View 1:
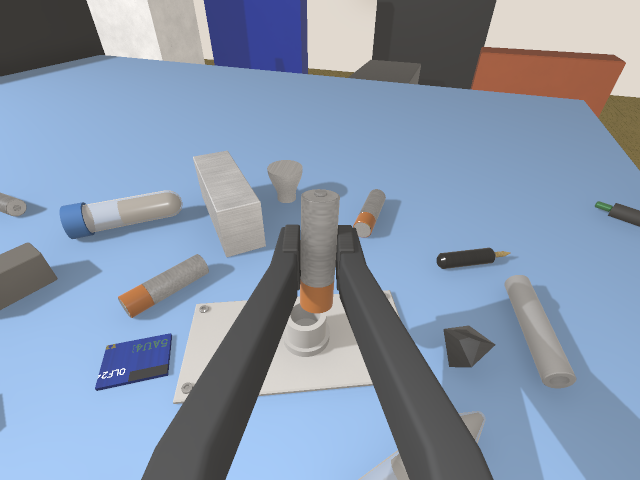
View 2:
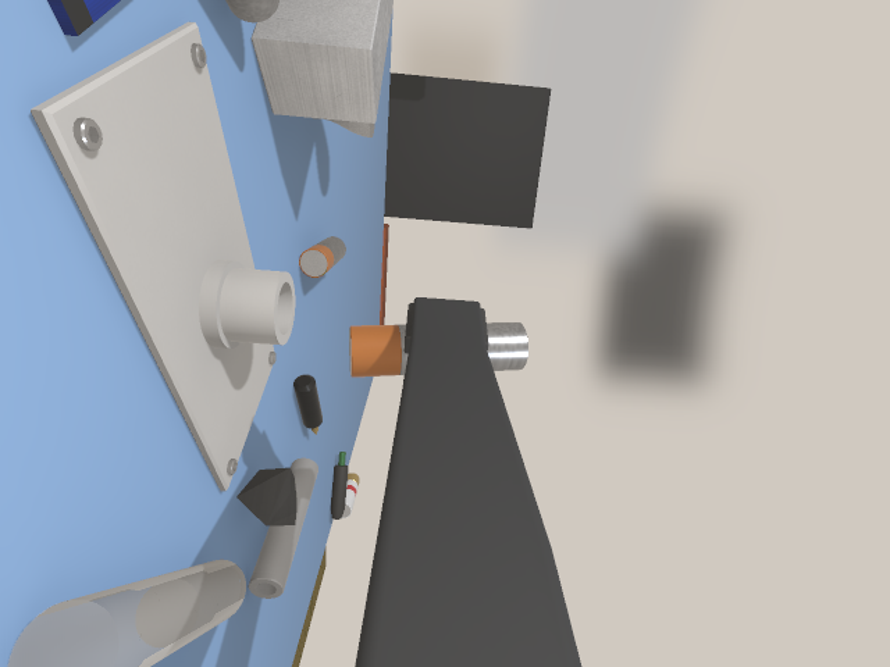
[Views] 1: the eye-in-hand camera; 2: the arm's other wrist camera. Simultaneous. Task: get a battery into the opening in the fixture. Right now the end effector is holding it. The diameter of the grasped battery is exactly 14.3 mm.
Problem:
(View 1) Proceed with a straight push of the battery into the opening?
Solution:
Not yet. Swing the battery's rear end 2 degrees to the left and 11 degrees toward the viewer, pivoting on its tip. Move the battery 5.1 mm to the left and 10.5 mm away from the viewer. Then push it straight in.
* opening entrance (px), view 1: (305, 313)
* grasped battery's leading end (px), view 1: (316, 303)
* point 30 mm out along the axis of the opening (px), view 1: (304, 269)
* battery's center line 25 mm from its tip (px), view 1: (318, 253)
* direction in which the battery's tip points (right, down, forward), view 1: [-0.03, 0.89, 0.46]
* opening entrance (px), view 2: (285, 308)
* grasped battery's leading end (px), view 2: (349, 351)
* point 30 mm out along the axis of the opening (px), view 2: (391, 316)
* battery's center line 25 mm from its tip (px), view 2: (438, 348)
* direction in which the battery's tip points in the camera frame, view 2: [-0.98, 0.03, -0.22]
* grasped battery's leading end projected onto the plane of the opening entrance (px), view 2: (277, 346)
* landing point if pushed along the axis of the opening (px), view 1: (316, 331)

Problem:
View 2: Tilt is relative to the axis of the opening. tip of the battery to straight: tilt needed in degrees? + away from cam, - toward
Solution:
+10°

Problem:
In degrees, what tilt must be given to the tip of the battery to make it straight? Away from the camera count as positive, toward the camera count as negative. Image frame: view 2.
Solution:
+10°
